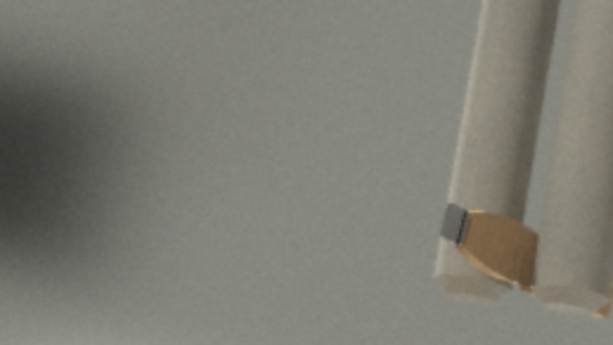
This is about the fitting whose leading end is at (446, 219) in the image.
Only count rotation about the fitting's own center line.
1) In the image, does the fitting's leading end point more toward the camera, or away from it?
Toward
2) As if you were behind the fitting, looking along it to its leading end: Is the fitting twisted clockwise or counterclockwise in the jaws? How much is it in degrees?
6 deg counterclockwise
